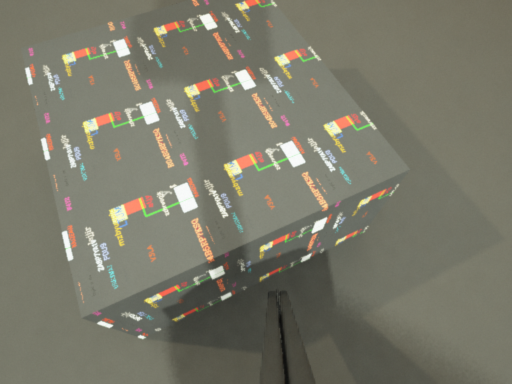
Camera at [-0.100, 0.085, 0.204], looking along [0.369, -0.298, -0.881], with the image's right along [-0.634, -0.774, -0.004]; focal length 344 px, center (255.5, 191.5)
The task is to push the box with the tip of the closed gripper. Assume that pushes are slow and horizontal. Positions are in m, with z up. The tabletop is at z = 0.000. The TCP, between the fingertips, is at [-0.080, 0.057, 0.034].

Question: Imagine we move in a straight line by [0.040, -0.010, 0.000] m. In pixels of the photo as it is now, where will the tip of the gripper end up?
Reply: [241, 226]

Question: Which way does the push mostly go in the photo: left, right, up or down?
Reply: up

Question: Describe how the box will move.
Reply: It slides along with almost no turn.

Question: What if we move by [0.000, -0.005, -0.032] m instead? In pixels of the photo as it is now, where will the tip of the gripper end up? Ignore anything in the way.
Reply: [281, 304]

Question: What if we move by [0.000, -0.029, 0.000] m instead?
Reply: [321, 262]

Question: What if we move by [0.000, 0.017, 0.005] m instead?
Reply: [250, 321]

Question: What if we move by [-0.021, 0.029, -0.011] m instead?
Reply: [257, 382]

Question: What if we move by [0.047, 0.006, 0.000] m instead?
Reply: [210, 235]

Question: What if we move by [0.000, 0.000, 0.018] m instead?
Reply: [279, 291]

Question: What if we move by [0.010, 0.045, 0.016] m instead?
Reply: [180, 342]
